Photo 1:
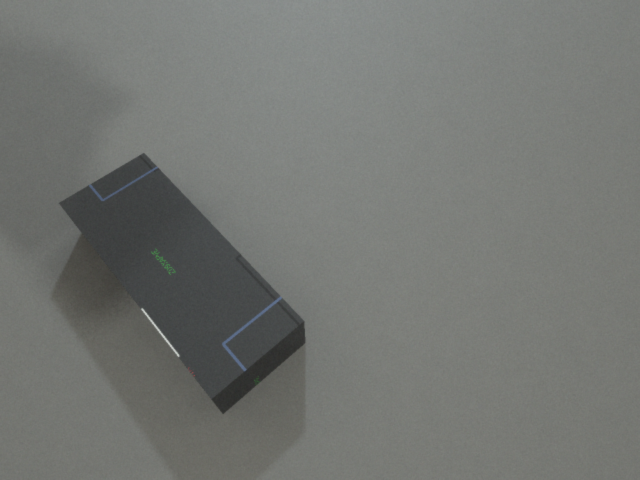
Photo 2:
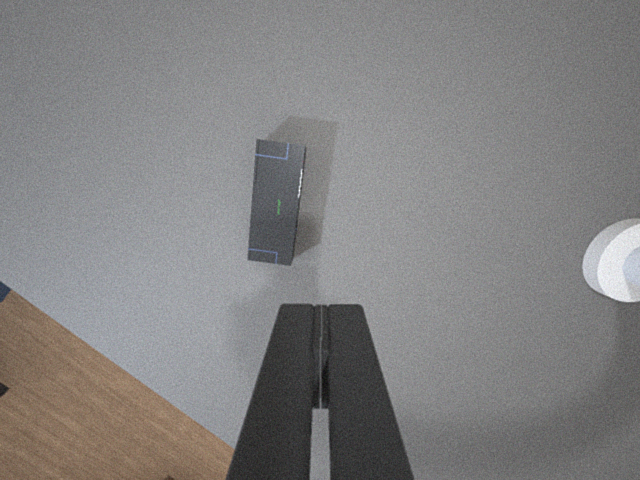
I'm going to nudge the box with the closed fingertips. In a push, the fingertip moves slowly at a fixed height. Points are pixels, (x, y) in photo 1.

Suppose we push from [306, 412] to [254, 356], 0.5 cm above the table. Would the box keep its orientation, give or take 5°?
Yes.
